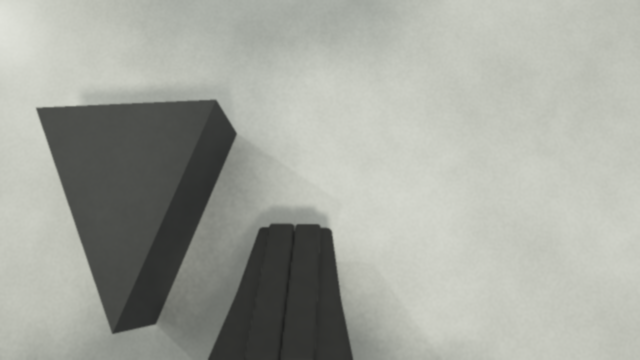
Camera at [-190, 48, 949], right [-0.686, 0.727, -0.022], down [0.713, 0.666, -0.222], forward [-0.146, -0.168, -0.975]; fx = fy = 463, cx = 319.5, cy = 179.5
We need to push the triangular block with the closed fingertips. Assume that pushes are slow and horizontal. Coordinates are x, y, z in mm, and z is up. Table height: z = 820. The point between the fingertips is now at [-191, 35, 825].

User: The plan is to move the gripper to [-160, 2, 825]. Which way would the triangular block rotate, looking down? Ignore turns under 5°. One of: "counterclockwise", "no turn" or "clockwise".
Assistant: clockwise
